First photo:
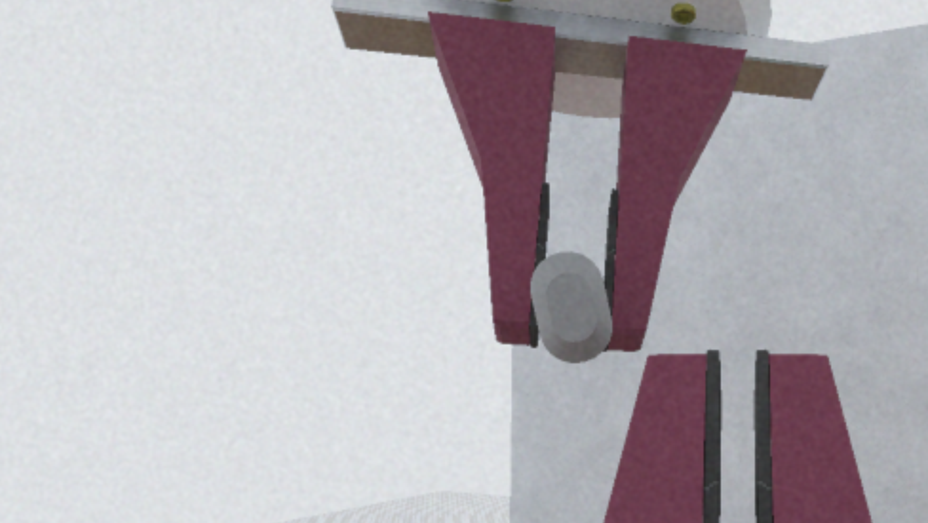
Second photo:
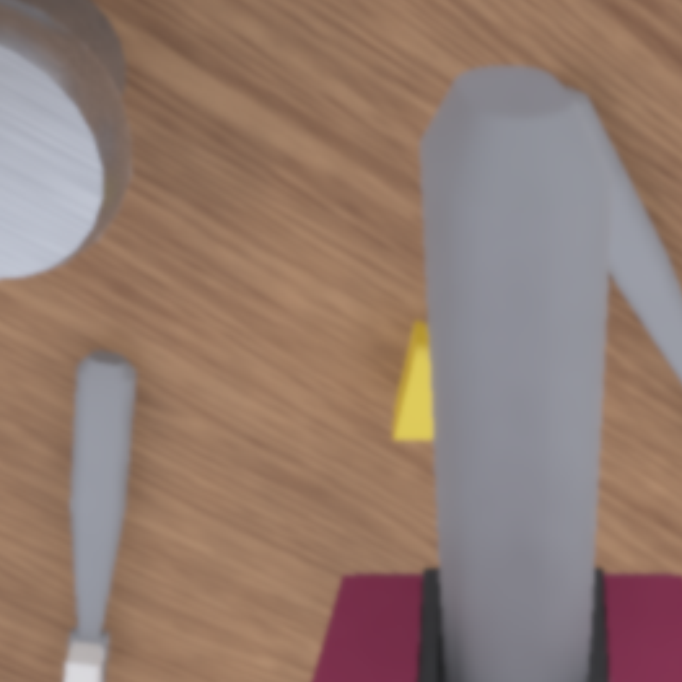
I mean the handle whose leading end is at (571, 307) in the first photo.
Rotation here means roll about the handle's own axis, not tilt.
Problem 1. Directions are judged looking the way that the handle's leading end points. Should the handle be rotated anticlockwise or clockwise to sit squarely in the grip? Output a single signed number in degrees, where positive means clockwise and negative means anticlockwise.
-16

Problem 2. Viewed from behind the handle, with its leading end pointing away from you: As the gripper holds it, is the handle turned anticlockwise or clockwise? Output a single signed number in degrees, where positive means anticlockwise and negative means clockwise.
-16
